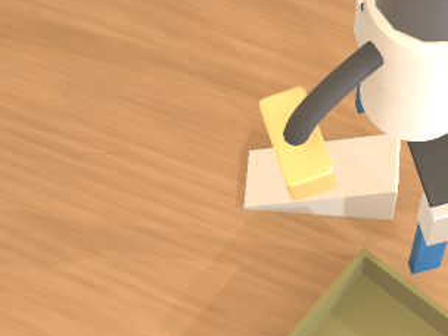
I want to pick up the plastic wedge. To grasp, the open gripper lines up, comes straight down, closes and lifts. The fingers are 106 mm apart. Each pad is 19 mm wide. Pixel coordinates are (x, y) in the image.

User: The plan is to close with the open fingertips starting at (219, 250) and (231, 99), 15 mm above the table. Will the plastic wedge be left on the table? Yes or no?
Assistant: Yes
